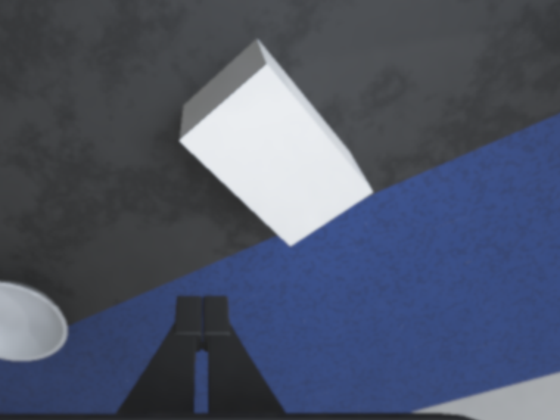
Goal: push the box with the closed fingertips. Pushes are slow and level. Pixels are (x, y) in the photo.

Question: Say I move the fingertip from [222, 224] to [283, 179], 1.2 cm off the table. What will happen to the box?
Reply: It slides, and turns counterclockwise by about 25° (seen from above).
